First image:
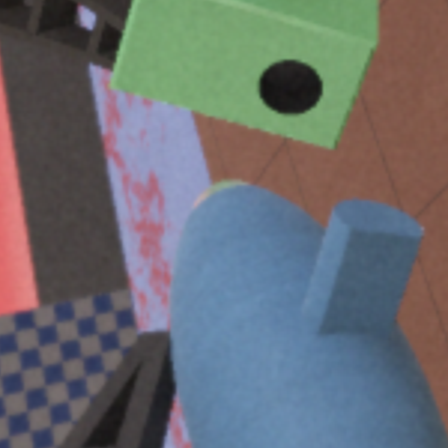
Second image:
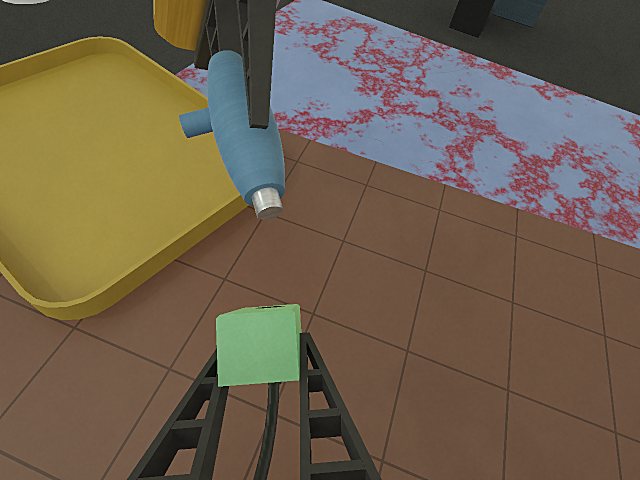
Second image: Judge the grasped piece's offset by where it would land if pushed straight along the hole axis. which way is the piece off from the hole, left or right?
right
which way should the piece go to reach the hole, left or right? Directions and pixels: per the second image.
left
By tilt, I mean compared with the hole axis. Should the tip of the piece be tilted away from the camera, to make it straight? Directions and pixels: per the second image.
Yes
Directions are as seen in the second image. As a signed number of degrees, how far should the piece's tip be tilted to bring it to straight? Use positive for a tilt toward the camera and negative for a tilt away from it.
-15.8°
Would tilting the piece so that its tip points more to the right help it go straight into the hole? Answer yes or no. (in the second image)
no
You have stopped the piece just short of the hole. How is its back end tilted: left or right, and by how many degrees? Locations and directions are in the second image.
Left, 11.7°
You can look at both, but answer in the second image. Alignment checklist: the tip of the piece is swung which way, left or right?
right
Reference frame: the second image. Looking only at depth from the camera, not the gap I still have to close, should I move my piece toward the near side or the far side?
Toward the far side.
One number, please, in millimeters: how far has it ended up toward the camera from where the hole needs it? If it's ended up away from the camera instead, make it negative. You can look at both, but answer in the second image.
+5.3 mm
